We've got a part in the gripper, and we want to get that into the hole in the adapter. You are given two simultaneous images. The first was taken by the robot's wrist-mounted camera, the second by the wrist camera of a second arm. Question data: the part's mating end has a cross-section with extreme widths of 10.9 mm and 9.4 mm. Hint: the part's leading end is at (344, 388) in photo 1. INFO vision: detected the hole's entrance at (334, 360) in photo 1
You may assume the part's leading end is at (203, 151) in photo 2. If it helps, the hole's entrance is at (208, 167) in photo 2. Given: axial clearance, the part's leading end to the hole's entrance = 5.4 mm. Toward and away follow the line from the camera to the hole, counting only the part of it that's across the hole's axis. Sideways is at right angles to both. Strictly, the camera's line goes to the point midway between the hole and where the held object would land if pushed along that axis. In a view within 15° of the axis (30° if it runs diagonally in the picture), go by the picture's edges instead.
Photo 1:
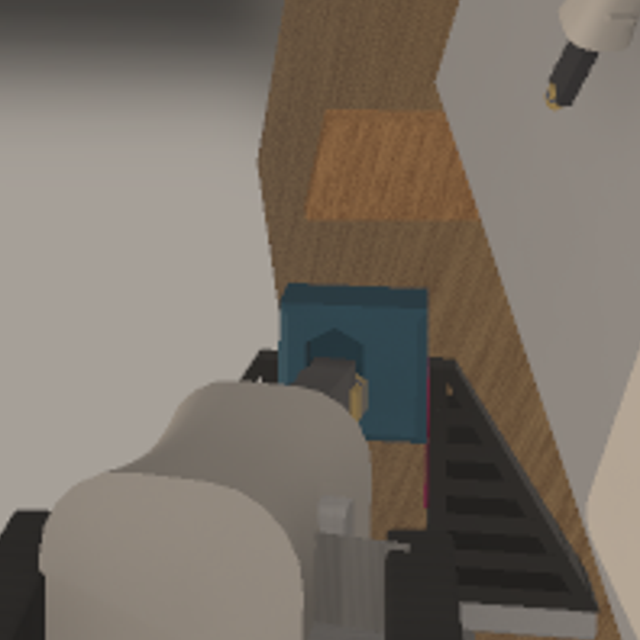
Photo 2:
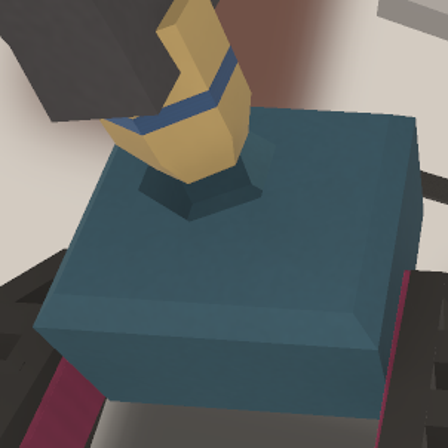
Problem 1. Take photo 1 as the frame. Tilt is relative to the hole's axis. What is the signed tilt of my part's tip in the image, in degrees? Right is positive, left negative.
9°
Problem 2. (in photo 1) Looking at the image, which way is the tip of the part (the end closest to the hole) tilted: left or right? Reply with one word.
right
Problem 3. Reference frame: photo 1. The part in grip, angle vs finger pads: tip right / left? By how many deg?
Right, 10 degrees
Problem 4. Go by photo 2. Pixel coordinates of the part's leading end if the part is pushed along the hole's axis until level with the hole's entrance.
(223, 197)
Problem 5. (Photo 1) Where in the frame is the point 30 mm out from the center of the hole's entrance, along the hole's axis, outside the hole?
(320, 422)
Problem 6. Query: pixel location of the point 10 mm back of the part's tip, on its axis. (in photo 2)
(138, 34)
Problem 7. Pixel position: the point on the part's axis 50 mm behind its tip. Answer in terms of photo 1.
(270, 482)
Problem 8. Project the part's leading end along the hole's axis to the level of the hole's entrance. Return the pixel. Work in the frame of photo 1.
(346, 377)
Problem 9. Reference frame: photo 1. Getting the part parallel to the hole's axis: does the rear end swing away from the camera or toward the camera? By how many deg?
Away, 4 degrees
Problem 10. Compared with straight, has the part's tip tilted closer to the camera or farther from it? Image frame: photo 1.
Farther from the camera.
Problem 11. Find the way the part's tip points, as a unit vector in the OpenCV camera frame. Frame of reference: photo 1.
[0.26, -0.03, 0.96]
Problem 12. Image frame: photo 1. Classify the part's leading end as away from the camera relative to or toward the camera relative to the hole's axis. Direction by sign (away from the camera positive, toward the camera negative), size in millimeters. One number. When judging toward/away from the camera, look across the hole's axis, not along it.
3.0
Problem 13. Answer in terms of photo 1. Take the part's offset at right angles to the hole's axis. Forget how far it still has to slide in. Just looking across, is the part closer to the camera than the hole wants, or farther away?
farther away
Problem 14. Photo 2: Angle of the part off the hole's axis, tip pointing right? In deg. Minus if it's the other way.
4
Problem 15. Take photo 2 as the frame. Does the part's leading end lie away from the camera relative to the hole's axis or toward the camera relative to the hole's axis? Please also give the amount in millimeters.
Toward, 4.1 mm
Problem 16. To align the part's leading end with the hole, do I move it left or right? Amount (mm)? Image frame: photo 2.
Left, 0.1 mm
